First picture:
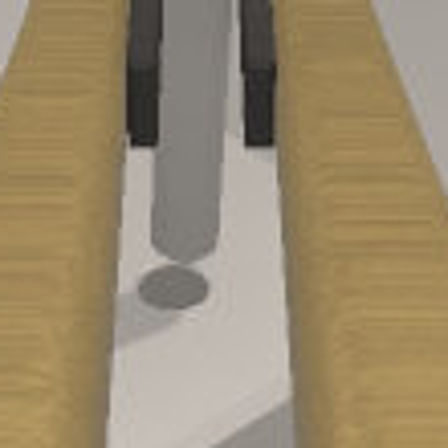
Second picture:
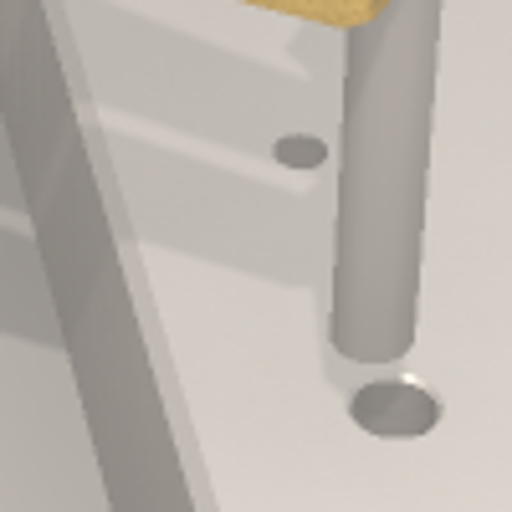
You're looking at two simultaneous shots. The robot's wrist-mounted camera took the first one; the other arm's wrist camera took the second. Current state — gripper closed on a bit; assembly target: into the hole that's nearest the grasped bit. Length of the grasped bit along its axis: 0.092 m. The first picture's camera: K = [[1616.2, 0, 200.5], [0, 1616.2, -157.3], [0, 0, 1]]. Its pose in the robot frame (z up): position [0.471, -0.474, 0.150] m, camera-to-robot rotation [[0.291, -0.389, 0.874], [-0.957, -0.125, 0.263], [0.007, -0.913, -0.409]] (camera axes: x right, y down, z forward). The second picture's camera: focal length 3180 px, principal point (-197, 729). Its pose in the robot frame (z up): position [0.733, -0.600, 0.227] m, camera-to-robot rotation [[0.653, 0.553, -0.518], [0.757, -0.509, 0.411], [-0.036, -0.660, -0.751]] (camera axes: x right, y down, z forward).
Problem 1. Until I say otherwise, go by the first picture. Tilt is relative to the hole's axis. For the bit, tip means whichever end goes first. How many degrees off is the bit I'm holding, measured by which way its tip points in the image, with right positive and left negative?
-2°
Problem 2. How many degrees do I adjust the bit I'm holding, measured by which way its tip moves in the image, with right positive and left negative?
2°
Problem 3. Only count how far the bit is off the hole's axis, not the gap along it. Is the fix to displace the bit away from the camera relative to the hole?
Yes
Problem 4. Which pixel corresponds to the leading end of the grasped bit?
(184, 244)
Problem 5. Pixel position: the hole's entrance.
(173, 284)
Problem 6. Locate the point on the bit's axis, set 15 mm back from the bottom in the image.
(189, 128)
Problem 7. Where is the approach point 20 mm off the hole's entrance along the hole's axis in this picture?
(173, 130)
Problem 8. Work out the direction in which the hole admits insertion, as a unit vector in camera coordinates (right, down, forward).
[-0.01, 0.91, 0.41]
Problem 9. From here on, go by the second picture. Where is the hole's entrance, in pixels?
(394, 405)
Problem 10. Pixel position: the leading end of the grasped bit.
(372, 341)
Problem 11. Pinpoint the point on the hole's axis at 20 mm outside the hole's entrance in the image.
(419, 228)
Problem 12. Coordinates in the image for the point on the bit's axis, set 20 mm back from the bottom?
(384, 160)
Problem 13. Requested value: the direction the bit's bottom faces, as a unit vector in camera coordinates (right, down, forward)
[0.08, 0.65, 0.76]
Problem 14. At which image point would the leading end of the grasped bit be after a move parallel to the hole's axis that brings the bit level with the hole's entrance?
(364, 403)
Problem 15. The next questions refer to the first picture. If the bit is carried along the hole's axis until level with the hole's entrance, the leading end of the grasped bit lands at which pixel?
(184, 298)
